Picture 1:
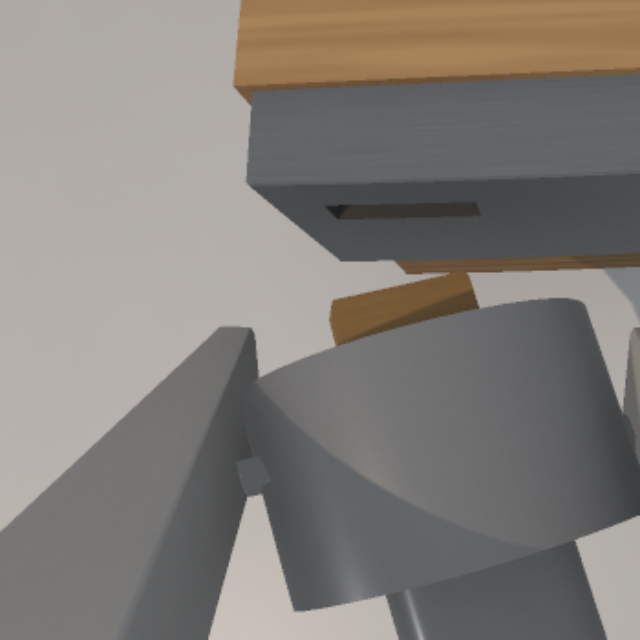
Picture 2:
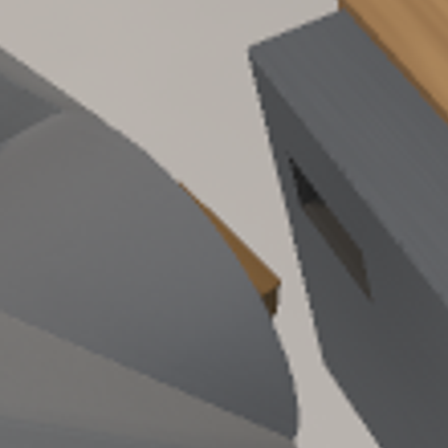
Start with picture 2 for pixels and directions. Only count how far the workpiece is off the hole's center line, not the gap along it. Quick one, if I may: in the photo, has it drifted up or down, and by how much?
Up, 2.5 mm

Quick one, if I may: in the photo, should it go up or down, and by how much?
Down, 2.5 mm

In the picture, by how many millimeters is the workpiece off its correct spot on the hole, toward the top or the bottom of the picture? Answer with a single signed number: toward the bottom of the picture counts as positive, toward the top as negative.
-2.5 mm

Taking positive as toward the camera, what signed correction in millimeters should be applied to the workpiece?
-1.8 mm

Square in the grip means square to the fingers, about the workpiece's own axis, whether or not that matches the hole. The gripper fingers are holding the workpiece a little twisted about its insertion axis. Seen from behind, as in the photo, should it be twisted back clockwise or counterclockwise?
Counterclockwise

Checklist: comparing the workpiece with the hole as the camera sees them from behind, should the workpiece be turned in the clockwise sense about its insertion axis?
No

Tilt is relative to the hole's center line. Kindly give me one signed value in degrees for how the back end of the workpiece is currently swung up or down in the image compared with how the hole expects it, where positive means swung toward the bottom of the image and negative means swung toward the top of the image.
+8°

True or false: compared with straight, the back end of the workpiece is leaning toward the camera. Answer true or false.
true

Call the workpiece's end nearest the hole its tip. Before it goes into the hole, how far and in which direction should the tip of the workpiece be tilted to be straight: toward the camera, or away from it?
16° toward the camera

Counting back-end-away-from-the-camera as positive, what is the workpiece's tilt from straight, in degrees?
-16 degrees
